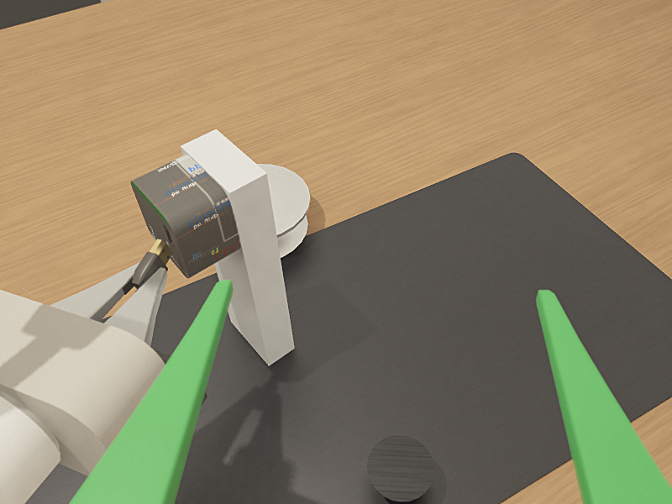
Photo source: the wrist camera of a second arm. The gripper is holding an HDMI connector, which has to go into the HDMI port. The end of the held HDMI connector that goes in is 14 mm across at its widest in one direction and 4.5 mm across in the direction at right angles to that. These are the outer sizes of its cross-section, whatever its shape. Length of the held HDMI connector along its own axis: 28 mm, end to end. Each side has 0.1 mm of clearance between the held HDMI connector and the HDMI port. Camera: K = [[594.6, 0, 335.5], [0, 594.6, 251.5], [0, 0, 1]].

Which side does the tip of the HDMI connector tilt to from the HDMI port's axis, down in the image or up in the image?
up

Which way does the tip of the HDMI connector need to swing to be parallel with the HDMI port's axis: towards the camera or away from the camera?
towards

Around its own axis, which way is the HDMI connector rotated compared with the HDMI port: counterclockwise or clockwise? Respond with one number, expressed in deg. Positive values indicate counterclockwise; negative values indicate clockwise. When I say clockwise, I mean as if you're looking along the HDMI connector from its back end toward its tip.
3

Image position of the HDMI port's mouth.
[168, 236]

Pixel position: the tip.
[166, 247]

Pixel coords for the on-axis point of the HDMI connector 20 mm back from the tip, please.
[147, 277]

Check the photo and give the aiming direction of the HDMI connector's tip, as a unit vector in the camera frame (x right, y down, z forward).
[0.37, -0.80, 0.48]

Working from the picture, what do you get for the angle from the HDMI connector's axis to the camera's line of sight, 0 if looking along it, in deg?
68 degrees

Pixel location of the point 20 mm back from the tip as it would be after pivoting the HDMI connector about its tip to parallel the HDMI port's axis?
[132, 265]

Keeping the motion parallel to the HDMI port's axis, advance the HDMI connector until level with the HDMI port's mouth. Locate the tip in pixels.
[171, 244]
